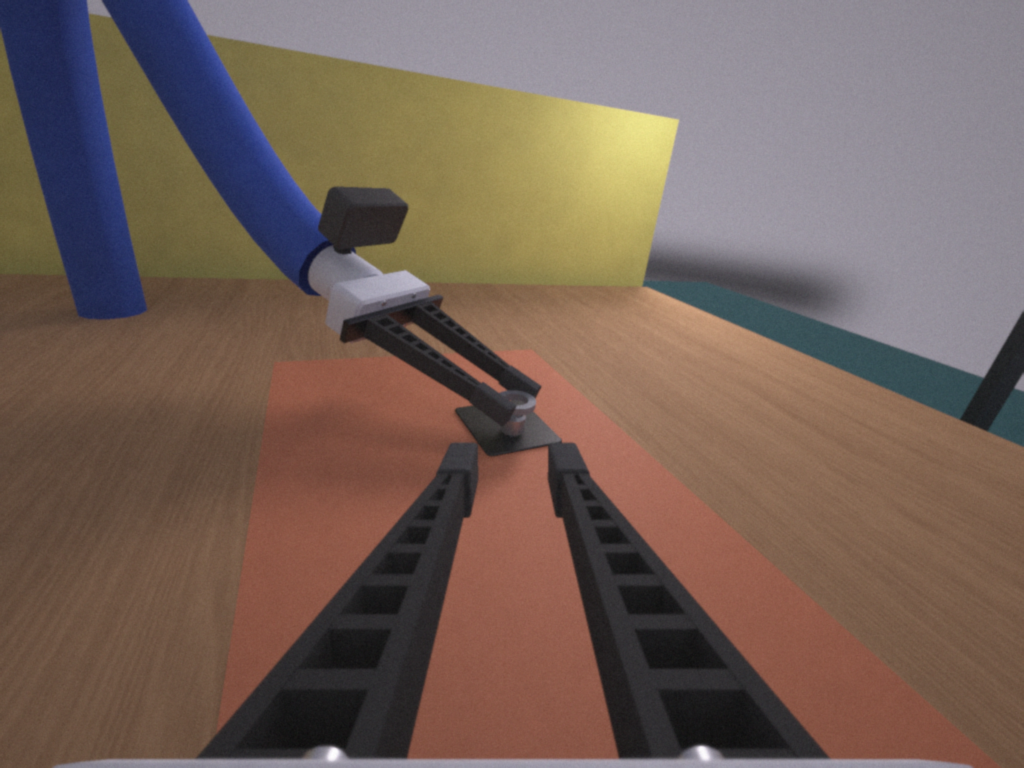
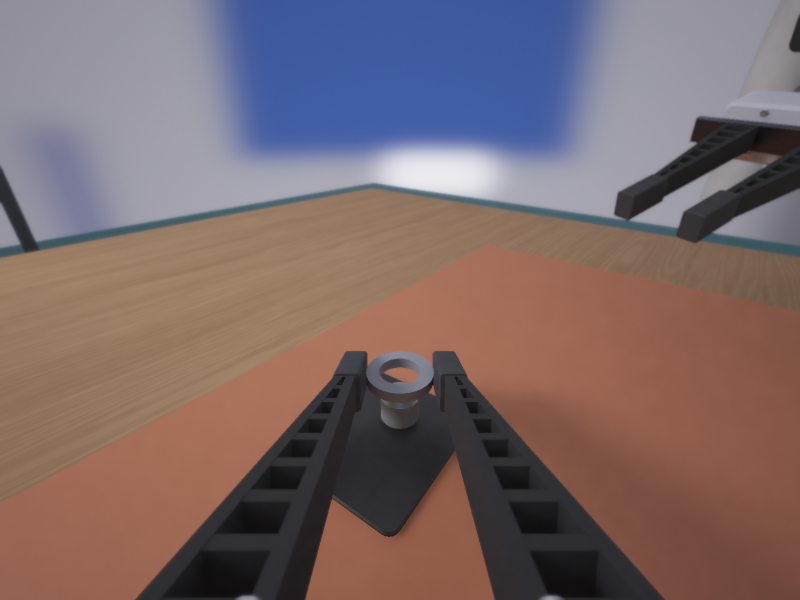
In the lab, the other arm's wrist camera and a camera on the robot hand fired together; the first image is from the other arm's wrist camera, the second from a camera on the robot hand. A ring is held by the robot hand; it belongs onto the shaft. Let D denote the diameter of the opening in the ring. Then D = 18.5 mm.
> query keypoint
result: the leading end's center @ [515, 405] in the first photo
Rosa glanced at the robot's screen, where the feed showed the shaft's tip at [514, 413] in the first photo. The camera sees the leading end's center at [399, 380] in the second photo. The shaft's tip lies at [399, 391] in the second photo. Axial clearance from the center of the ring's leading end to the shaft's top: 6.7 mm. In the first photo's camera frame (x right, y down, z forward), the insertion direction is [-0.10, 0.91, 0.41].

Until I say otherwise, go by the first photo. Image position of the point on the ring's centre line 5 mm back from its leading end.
[515, 399]

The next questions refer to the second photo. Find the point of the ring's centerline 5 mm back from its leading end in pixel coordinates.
[399, 371]

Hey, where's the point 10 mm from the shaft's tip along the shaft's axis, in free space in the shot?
[399, 374]

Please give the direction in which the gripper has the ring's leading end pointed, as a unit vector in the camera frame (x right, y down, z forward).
[0.00, 0.89, 0.45]

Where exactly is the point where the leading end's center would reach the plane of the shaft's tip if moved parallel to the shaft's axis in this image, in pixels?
[400, 391]

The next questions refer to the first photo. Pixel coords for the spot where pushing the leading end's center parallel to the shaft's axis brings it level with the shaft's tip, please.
[514, 413]

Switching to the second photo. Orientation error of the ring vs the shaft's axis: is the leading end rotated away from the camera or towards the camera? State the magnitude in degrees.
0°
